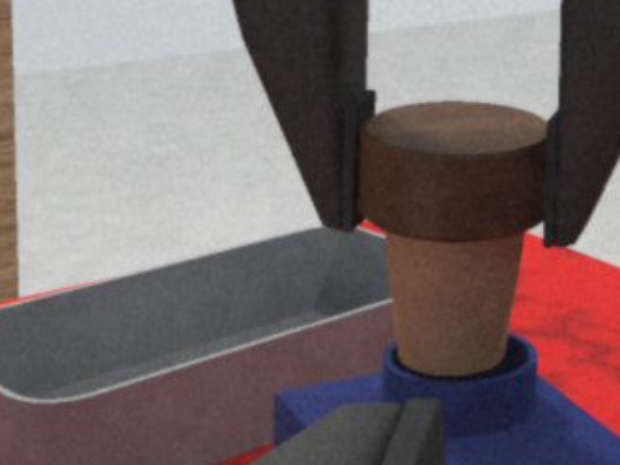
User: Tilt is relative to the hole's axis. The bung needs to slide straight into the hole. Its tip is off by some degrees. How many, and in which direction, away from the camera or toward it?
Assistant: 2 degrees, away from the camera.
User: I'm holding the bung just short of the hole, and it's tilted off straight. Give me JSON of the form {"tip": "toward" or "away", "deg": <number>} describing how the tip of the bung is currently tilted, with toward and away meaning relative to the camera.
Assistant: {"tip": "away", "deg": 2}
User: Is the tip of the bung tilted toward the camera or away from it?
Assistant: away
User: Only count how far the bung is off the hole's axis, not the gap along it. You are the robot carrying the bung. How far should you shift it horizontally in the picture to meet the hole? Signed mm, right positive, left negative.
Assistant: +2 mm
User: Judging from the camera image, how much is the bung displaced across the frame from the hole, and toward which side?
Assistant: 2 mm toward the left
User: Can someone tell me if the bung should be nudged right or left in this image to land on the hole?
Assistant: It should be nudged right.
